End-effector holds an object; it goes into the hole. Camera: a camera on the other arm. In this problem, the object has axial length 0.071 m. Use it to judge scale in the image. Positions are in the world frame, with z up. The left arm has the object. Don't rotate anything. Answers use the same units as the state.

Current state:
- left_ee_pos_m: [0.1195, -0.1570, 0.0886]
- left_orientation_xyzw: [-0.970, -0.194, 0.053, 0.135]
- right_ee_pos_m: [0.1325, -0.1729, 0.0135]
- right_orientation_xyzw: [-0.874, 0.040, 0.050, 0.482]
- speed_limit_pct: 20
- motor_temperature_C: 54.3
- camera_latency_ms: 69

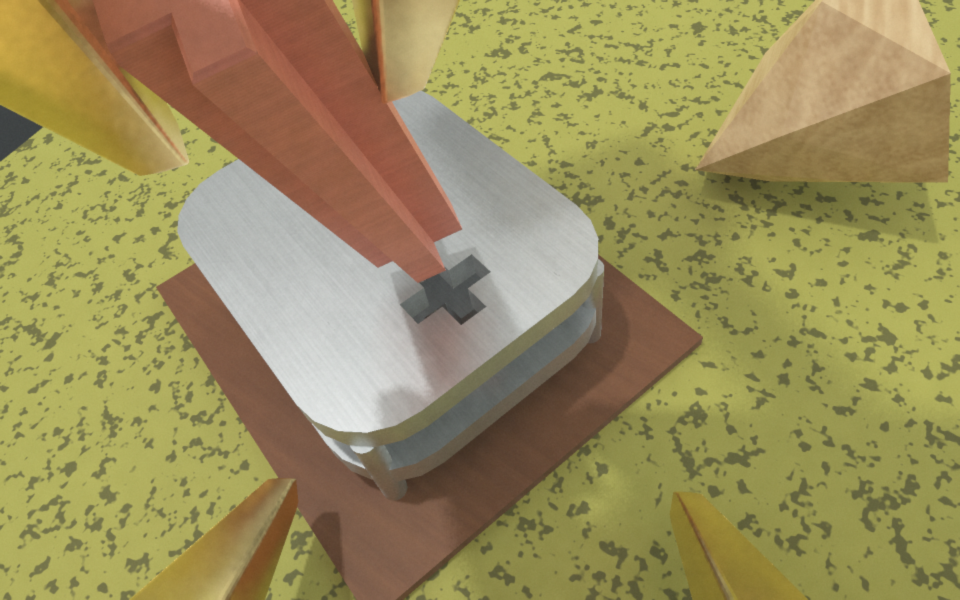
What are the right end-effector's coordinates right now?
[0.1325, -0.1729, 0.0135]
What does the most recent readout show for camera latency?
69 ms
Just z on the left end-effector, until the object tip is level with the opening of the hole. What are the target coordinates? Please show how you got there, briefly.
Now at [0.1195, -0.1570, 0.0886]
Move by [0.0000, 0.0000, -0.0097]
x: 0.1195 + 0.0000 = 0.1195
y: -0.1570 + 0.0000 = -0.1570
z: 0.0886 - 0.0097 = 0.0789
Final answer: [0.1195, -0.1570, 0.0789]
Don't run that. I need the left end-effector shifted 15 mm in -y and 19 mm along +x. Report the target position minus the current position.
[0.0190, -0.0150, 0.0000]
